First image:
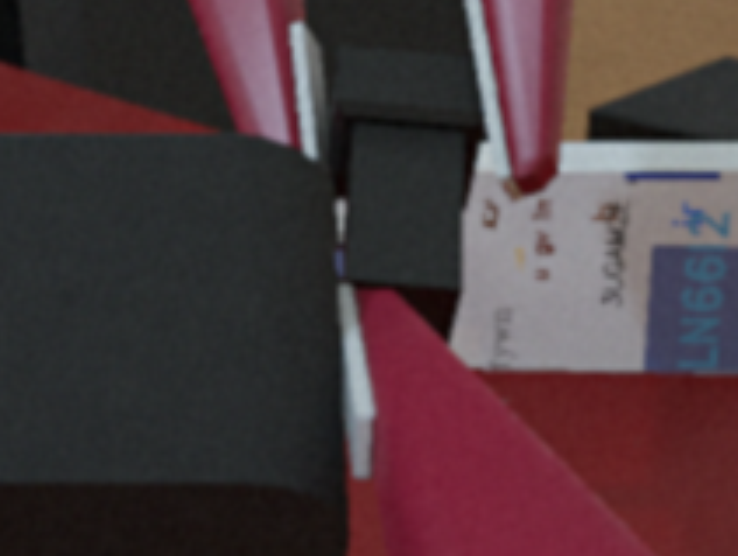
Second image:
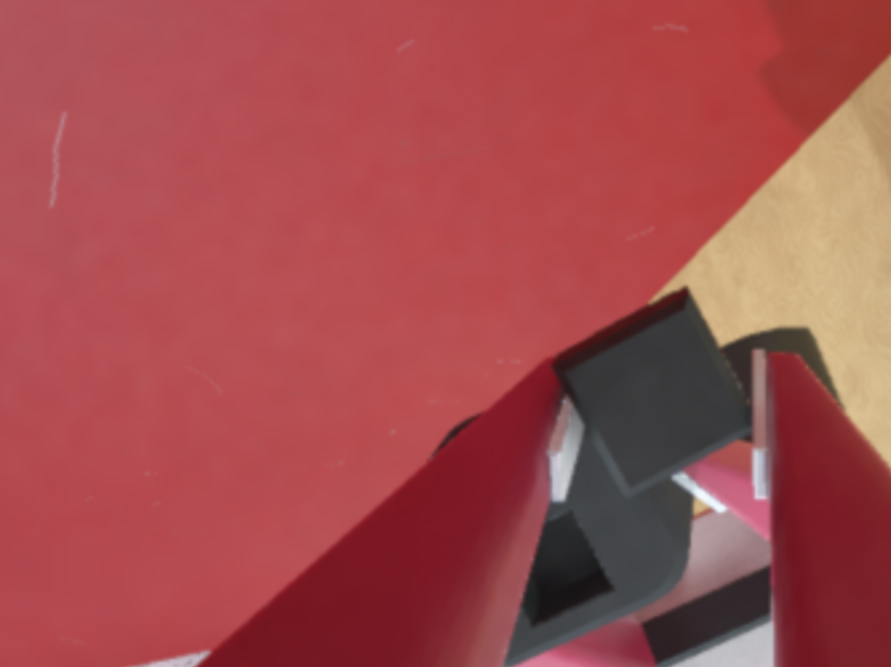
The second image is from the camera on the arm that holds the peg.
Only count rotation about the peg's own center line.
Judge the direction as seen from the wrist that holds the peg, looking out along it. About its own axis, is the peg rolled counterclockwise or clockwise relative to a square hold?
counterclockwise
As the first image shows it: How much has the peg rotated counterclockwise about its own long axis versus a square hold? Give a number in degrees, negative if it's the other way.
-27
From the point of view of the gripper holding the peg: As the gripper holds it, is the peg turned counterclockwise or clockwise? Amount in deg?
counterclockwise, 27 degrees
